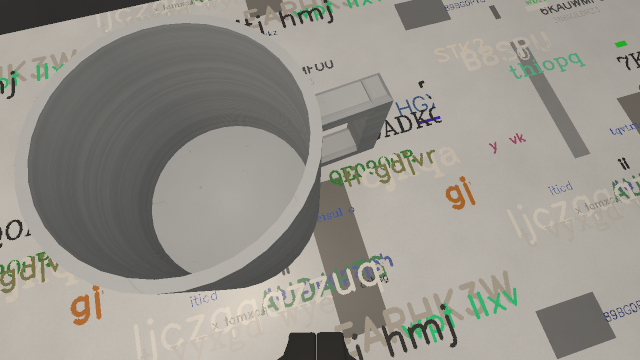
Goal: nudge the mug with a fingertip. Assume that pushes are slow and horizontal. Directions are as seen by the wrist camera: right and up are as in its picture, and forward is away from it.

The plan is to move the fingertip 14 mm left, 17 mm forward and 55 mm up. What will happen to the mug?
It slides, and turns counterclockwise by about 10° (seen from above).
